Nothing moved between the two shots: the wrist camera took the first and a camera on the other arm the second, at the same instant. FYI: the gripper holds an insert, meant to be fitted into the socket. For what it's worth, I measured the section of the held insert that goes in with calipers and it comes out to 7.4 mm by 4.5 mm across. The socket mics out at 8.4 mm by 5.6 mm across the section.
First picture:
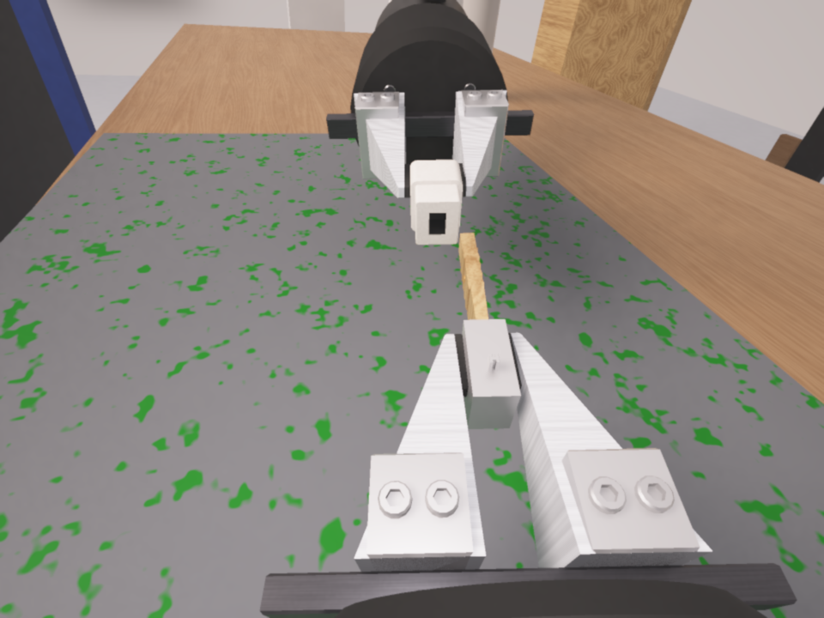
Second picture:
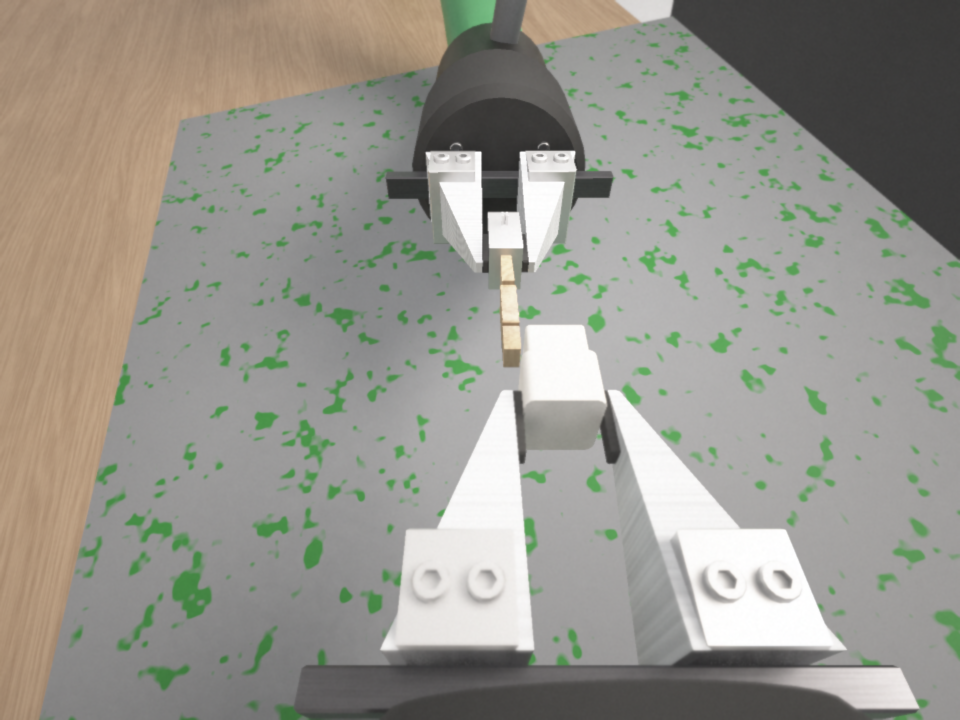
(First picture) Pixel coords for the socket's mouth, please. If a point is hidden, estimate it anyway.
[437, 223]
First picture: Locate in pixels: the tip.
[466, 241]
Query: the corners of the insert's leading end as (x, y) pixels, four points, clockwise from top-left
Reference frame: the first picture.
[460, 232], [473, 232], [471, 249], [458, 250]
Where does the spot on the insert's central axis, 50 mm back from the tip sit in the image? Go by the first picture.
[485, 367]
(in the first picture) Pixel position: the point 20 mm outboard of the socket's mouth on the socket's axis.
[440, 263]
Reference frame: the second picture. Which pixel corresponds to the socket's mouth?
[551, 348]
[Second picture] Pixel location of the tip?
[512, 358]
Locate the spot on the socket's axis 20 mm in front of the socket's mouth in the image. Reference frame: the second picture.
[544, 296]
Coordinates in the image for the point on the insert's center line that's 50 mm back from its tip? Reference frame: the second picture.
[504, 253]
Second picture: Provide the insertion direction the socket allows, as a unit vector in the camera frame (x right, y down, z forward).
[0.00, 0.75, -0.66]
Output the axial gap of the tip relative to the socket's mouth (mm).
1.7 mm
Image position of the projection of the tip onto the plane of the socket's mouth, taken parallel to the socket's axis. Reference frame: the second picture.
[512, 363]
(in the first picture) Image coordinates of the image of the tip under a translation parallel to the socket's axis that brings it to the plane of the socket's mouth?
[465, 238]
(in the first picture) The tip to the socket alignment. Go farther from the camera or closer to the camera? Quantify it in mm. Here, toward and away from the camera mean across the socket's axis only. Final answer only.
closer, 7.3 mm
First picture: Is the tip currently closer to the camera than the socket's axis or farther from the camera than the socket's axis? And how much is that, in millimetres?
farther, 7.3 mm
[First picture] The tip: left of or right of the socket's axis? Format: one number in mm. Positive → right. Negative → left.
+8.7
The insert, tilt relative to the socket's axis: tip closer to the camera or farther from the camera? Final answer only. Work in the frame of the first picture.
closer
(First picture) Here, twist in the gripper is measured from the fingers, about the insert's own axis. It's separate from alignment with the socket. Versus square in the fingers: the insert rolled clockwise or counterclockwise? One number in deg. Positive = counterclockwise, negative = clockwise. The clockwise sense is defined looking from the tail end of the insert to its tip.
0
